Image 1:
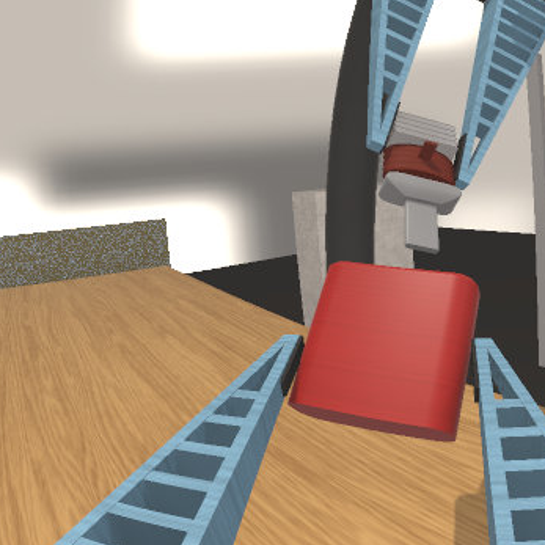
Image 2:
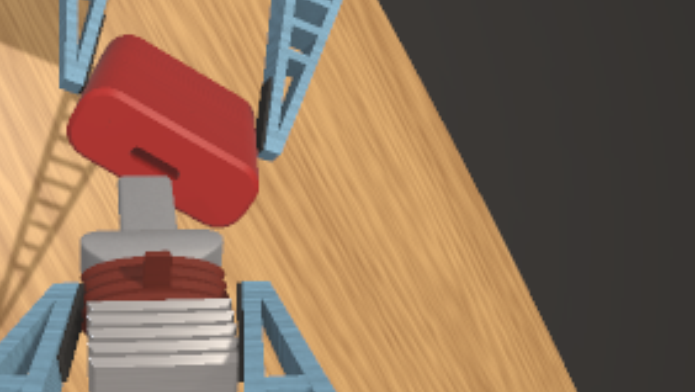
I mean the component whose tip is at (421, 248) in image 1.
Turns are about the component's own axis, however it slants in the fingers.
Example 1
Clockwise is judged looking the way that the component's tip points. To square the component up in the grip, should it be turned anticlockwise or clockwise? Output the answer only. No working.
Anticlockwise
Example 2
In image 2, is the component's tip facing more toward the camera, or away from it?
Away
